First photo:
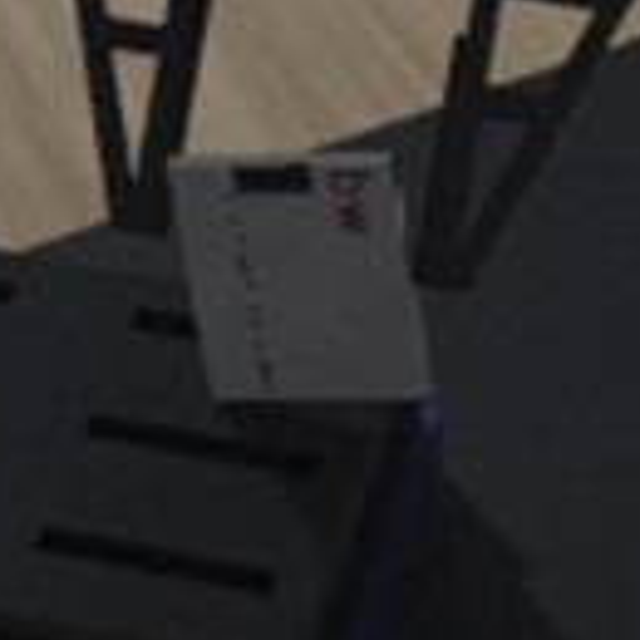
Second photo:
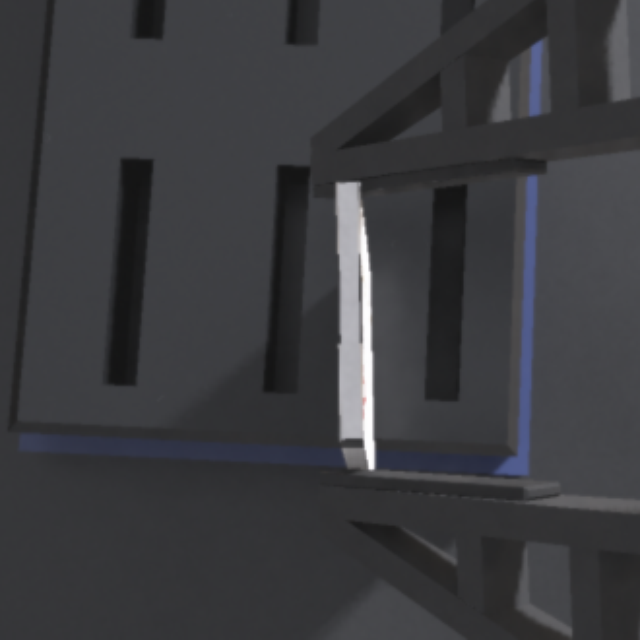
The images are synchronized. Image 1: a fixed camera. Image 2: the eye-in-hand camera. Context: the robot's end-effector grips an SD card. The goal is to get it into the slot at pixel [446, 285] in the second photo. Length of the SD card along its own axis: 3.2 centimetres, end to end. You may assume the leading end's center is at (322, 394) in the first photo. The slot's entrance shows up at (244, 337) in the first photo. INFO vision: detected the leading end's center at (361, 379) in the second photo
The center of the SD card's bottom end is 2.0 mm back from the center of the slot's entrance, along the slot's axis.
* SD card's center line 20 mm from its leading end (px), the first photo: (295, 249)
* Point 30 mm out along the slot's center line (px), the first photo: (246, 124)
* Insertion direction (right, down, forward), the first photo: [-0.01, 0.84, 0.55]
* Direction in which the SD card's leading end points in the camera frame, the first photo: [0.15, 0.85, 0.51]
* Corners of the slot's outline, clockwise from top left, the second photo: (434, 171), (467, 172), (458, 401), (424, 400)
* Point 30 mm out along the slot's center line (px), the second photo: (451, 250)
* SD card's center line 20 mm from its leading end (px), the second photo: (355, 337)
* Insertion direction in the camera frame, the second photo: [0.02, 0.18, 0.98]
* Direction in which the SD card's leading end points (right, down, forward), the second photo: [0.01, 0.33, 0.94]
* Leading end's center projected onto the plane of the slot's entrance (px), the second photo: (362, 380)
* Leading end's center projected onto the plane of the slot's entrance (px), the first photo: (321, 408)
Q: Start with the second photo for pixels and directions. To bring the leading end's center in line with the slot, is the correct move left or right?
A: Right
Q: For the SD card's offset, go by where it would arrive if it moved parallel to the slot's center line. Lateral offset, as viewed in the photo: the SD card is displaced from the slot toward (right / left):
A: Left
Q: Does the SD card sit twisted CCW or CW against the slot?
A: It sits twisted 4° CCW.
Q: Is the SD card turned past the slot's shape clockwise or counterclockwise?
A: counterclockwise
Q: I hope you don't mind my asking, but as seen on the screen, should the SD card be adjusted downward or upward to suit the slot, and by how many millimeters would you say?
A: Upward, 10.6 mm
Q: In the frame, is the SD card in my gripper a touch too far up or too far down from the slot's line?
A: down
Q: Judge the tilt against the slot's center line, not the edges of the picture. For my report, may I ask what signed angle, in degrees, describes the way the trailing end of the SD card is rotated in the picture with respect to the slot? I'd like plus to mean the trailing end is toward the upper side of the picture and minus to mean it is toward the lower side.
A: +9°
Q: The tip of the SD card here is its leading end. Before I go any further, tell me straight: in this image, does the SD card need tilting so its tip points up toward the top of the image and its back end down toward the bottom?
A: Yes
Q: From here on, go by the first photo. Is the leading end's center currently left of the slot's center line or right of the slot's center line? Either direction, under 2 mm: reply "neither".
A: Right
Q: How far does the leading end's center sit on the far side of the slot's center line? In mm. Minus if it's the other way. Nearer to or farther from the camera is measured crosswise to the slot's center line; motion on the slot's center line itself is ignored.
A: -11.2
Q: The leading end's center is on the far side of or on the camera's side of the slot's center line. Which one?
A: Camera's side
